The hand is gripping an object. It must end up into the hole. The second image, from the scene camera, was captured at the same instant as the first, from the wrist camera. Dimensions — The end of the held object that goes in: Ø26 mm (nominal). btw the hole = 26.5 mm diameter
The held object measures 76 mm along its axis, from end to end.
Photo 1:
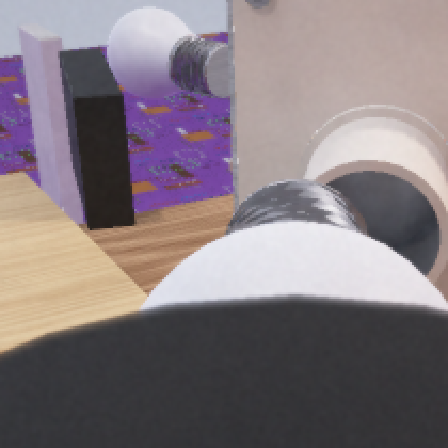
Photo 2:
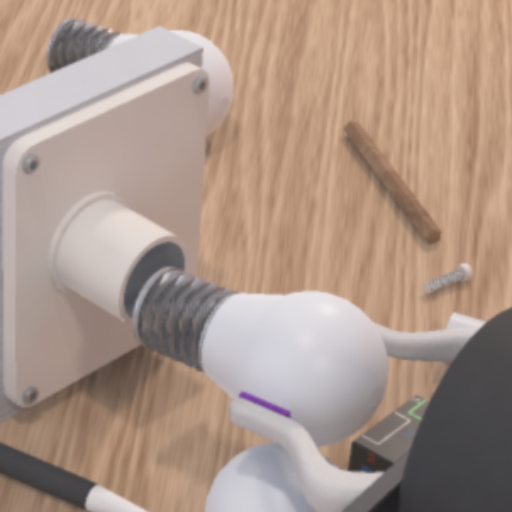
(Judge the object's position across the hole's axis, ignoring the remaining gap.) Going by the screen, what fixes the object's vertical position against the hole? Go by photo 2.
Bring it higher
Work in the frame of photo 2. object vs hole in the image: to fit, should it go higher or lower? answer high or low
high
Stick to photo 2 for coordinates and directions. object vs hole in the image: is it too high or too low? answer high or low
low
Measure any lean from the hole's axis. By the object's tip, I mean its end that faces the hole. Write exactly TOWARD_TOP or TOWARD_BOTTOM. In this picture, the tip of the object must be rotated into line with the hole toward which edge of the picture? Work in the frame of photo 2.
TOWARD_TOP
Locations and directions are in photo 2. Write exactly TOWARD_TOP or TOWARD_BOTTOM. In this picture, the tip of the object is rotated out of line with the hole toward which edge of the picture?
TOWARD_BOTTOM
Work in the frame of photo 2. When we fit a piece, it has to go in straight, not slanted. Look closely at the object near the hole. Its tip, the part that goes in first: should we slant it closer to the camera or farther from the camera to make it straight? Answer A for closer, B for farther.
B
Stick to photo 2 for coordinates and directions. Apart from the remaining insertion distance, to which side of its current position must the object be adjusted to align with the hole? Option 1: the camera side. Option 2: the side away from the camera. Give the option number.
2
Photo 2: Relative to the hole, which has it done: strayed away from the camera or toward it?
toward
